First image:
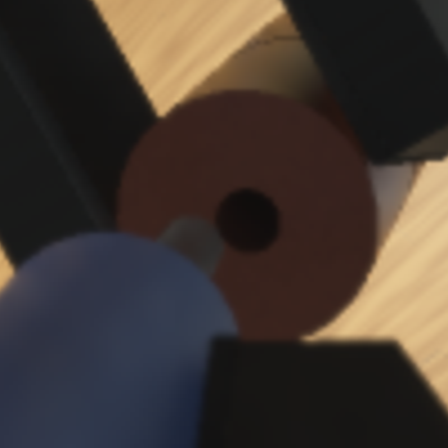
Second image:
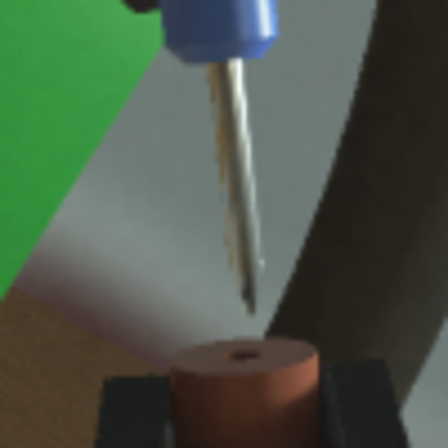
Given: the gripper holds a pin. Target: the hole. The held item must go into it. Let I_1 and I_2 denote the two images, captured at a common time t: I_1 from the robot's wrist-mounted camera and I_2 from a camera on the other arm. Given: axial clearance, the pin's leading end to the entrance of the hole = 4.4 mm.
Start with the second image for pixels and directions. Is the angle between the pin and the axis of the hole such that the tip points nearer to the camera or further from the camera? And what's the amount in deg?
0.5° nearer
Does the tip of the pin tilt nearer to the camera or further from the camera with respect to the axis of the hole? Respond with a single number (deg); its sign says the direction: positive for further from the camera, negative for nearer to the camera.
-0.5
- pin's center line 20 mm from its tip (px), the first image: (146, 312)
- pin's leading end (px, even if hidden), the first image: (205, 227)
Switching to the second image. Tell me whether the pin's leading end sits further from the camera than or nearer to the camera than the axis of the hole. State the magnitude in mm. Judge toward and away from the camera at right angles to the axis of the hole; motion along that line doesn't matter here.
1.4 mm nearer
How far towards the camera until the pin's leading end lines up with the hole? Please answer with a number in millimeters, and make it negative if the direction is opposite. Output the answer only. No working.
-1.4
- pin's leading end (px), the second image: (252, 316)
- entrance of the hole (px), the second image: (243, 355)
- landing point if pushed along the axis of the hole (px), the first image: (219, 210)
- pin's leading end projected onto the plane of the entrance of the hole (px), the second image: (254, 357)
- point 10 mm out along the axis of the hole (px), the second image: (237, 261)
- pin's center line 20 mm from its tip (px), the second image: (231, 123)
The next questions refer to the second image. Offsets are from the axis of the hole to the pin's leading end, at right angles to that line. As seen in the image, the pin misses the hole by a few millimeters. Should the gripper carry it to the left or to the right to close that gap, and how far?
To the left, 1.2 mm
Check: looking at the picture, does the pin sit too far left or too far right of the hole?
Too far right
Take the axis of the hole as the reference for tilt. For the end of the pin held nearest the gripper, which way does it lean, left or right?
left
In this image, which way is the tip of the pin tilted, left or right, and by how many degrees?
Right, 2.2 degrees
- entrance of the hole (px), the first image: (248, 221)
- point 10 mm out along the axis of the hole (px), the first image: (217, 261)
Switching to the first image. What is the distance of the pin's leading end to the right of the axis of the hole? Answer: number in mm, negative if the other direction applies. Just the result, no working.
-1.7
